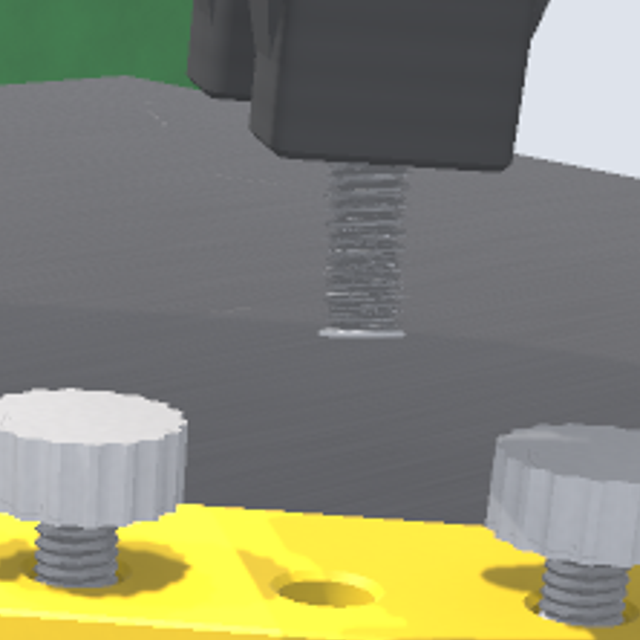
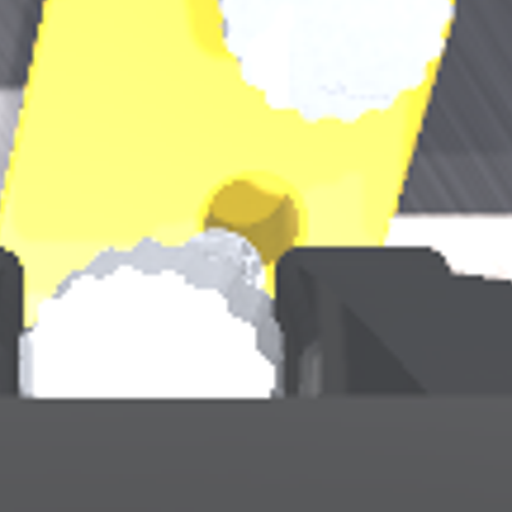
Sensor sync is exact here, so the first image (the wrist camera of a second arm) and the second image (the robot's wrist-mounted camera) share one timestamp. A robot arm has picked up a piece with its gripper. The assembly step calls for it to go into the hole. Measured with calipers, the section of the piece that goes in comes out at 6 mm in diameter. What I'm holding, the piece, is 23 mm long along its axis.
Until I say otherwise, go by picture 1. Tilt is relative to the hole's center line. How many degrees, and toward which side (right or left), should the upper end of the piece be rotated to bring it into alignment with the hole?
3° to the right

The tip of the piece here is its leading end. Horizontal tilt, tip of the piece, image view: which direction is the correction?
Left

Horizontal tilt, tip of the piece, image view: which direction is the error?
Right

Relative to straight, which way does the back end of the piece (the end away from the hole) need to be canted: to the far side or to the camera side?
Camera side

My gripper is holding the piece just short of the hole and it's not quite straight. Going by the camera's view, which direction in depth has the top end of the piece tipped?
Away from the camera

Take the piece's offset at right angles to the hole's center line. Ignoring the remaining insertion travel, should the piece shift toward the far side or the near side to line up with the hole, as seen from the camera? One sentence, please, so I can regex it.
It should shift toward the near side.

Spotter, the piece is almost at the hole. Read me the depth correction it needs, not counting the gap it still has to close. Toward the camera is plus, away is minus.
+3.5 mm

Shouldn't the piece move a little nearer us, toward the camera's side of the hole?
Yes

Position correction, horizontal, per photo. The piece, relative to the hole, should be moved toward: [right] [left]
Left

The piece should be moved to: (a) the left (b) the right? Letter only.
a
